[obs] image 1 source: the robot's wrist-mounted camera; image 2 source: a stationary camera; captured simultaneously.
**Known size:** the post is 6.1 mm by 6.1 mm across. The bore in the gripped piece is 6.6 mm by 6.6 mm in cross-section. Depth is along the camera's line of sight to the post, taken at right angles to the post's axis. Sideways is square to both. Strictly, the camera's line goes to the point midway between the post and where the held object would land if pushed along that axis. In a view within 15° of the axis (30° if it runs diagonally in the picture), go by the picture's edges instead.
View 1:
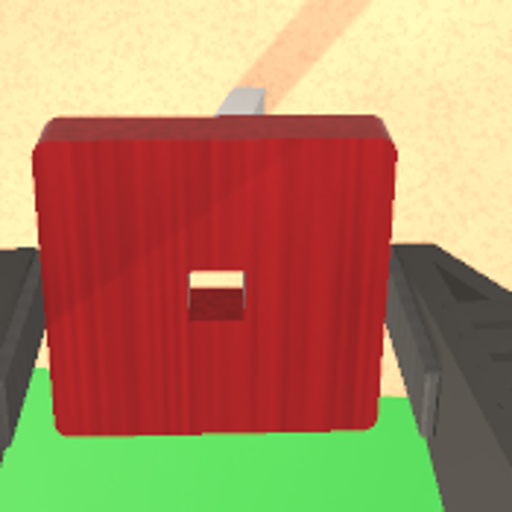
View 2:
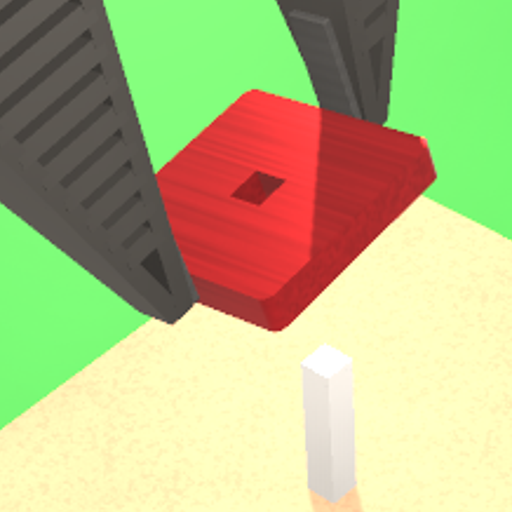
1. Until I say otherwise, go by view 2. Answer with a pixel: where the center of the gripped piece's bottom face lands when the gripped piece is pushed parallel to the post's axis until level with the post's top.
(278, 345)
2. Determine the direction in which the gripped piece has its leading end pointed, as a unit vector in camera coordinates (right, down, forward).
[0.28, 0.67, 0.69]
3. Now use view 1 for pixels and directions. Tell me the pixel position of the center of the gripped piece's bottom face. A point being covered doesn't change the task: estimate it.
(216, 263)
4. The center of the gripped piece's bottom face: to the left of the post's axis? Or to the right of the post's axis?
Right
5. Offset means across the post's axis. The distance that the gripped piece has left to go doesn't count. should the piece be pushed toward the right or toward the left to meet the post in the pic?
toward the left
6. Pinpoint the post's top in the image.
(228, 142)
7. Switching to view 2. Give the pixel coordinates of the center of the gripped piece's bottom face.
(270, 221)
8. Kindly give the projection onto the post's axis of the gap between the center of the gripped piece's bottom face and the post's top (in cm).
2.66 cm
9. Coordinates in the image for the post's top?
(326, 360)
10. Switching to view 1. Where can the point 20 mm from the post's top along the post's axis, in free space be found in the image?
(208, 179)
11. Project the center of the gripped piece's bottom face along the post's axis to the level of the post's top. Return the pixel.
(241, 198)
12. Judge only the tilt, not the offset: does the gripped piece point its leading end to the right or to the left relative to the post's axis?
Left
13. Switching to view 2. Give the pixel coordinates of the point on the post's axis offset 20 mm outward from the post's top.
(322, 268)
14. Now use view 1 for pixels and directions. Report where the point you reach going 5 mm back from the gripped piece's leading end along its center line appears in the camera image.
(216, 287)
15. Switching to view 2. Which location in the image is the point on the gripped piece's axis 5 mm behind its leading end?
(261, 197)
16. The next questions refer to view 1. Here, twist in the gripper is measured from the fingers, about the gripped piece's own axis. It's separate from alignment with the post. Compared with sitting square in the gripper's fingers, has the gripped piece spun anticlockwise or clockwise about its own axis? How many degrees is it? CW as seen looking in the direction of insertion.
0 degrees
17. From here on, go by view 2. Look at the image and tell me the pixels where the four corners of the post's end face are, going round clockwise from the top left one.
(300, 362), (324, 343), (352, 359), (328, 378)
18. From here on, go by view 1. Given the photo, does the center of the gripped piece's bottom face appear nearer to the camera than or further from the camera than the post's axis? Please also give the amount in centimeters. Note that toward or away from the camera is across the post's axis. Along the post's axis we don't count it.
Further, 0.73 cm
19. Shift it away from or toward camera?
Toward
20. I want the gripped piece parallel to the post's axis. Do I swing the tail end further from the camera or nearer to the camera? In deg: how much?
Nearer, 7 degrees
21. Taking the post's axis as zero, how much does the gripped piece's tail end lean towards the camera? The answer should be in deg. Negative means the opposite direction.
-7
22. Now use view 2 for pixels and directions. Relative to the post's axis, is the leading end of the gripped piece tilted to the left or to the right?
Right
